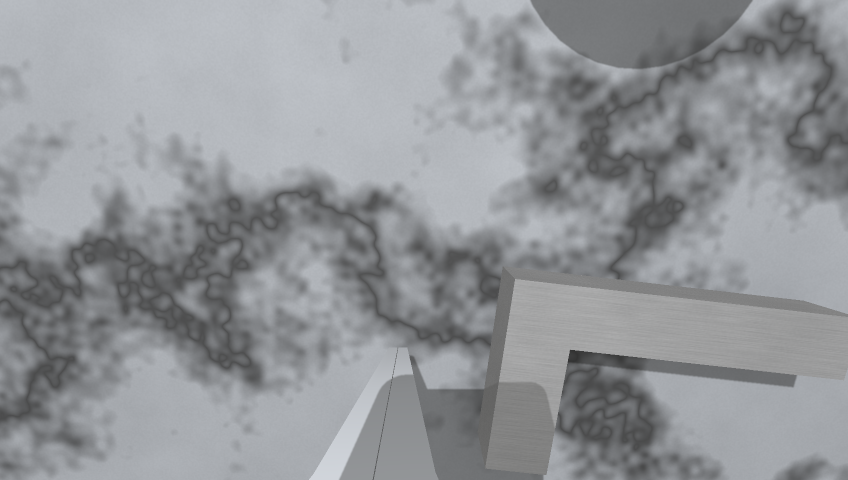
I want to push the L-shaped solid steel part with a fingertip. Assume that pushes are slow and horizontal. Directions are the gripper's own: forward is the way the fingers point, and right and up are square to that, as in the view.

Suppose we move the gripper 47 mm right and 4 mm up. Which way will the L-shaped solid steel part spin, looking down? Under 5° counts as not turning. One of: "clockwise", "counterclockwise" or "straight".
straight
